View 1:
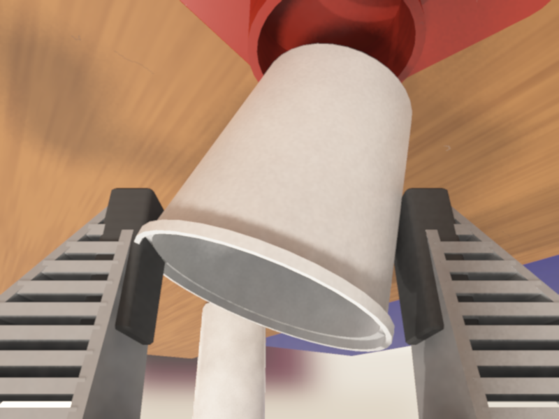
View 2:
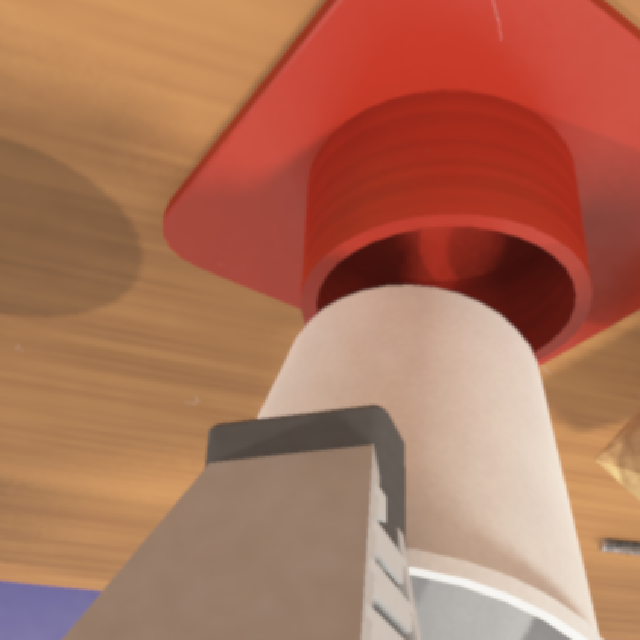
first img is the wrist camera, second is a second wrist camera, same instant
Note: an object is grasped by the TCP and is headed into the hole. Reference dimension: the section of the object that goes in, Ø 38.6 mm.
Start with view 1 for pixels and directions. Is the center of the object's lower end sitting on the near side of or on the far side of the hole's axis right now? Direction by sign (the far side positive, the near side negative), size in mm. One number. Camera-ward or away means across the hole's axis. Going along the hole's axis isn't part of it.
5.3

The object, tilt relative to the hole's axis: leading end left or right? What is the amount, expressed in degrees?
20° right

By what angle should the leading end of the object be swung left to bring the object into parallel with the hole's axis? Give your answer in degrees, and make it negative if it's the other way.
20
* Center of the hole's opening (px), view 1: (334, 53)
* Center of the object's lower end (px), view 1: (334, 109)
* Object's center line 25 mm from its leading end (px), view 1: (302, 187)
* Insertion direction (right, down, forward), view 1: [0.00, -0.88, 0.48]
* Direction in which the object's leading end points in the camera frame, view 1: [0.35, -0.83, 0.44]
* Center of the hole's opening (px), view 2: (445, 310)
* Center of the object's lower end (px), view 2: (412, 391)
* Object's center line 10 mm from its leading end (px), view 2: (406, 437)
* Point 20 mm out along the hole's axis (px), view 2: (449, 423)
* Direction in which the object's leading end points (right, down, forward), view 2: [0.10, -0.66, 0.74]
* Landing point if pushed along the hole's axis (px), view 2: (411, 314)
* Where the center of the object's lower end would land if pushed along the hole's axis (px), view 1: (330, 69)
